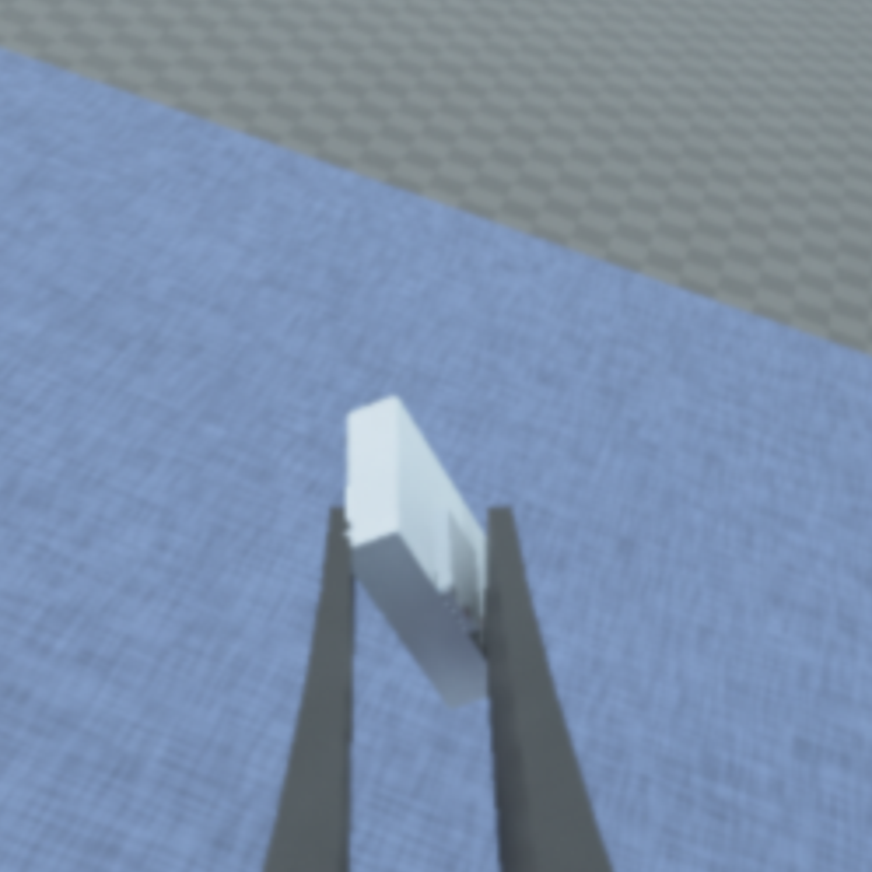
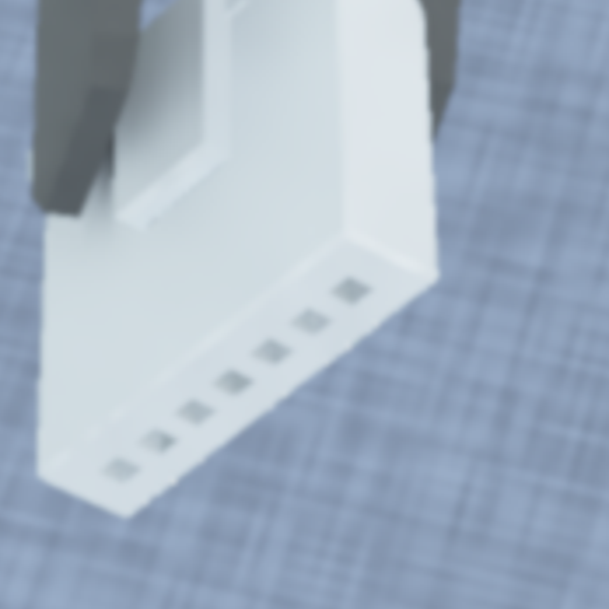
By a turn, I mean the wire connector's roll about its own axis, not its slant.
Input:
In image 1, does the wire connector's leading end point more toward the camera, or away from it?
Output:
Away

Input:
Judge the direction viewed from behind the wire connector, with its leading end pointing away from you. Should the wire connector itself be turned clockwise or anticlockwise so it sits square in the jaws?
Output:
Clockwise
